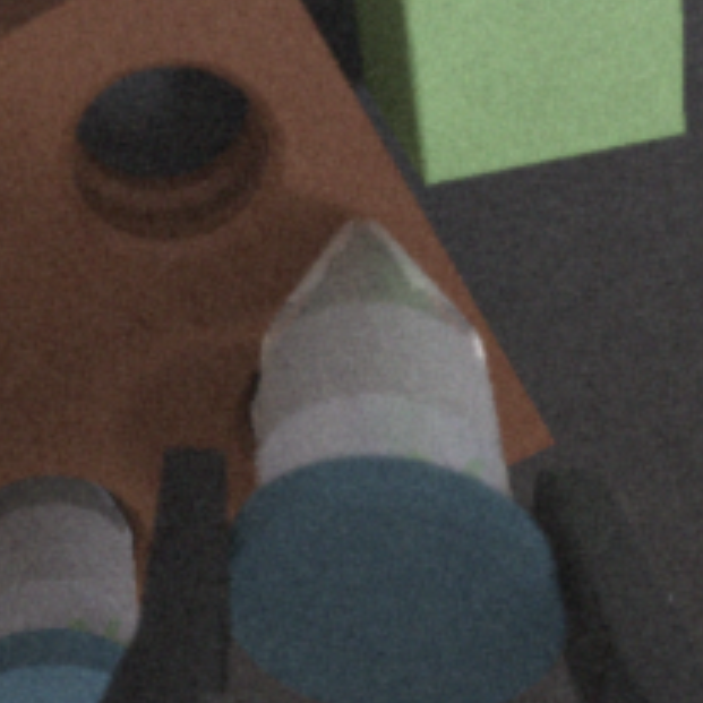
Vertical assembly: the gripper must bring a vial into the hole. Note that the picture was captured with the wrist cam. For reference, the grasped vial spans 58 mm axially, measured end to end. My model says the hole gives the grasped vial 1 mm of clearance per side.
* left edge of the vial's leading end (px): [339, 241]
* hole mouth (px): [171, 163]
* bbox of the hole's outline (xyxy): [70, 72, 271, 248]
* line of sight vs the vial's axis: 39°
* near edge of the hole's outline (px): [139, 77]
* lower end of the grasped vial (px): [362, 237]
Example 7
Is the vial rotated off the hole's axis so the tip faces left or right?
right
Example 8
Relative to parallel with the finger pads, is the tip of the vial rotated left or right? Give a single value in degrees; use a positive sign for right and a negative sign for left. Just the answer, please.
+5
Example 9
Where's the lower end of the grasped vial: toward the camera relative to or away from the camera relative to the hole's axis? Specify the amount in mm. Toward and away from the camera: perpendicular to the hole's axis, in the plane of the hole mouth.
away, 19.6 mm
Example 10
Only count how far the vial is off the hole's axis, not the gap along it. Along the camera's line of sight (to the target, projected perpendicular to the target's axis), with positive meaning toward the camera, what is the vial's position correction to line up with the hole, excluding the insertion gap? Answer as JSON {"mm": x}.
{"mm": 19.6}
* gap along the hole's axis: 3.0 mm
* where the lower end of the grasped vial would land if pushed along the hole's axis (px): [357, 226]
